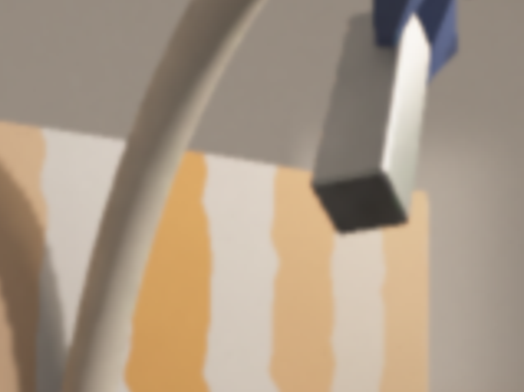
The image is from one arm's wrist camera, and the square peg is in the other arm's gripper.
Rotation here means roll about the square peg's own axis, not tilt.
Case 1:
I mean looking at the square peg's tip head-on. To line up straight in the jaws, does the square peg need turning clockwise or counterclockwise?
clockwise

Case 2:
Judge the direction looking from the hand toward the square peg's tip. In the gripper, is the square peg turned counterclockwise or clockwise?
clockwise

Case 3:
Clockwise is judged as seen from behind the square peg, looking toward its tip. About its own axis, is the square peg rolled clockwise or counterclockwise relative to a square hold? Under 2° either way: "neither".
clockwise

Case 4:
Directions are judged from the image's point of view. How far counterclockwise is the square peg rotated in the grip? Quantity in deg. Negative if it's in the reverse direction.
17
